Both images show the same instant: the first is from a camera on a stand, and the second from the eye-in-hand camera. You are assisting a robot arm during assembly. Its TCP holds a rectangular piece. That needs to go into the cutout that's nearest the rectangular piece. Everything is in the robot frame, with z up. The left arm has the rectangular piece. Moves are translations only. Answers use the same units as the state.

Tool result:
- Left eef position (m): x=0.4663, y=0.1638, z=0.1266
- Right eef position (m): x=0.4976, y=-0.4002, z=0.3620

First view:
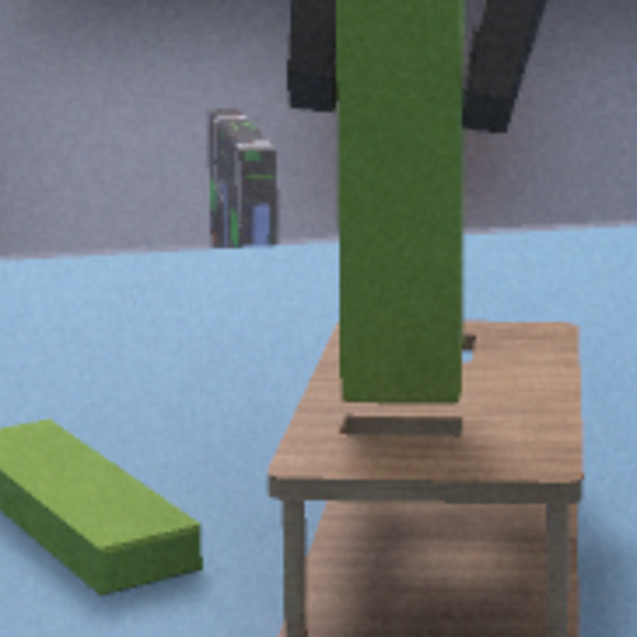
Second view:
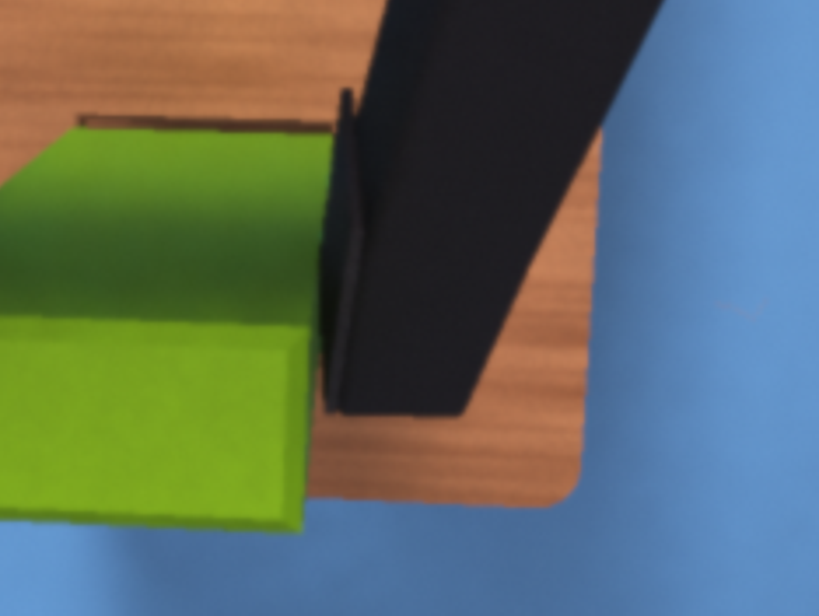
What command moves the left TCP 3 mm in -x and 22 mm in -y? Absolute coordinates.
x=0.4633, y=0.1418, z=0.1266
